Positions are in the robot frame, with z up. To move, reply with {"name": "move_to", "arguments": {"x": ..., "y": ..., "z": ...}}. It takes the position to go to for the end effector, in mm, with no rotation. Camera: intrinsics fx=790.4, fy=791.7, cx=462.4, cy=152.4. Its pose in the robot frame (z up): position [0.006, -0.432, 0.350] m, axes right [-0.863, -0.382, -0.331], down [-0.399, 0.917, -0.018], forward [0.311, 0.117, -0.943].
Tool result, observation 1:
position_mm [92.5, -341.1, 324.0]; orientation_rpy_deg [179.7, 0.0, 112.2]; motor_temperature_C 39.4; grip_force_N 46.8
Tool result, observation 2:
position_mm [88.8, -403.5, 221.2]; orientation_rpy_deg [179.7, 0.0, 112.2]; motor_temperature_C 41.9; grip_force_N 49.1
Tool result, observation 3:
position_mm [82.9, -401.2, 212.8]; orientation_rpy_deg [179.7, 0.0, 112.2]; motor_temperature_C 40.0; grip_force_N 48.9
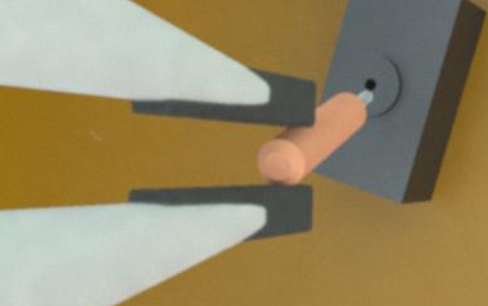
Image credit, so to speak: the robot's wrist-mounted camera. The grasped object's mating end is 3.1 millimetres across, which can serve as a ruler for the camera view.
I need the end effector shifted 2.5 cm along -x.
{"name": "move_to", "arguments": {"x": 57.9, "y": -401.2, "z": 212.8}}
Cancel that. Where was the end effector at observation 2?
[88.8, -403.5, 221.2]
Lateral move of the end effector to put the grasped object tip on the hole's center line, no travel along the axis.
{"name": "move_to", "arguments": {"x": 88.1, "y": -402.2, "z": 212.8}}
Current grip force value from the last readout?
48.9 N
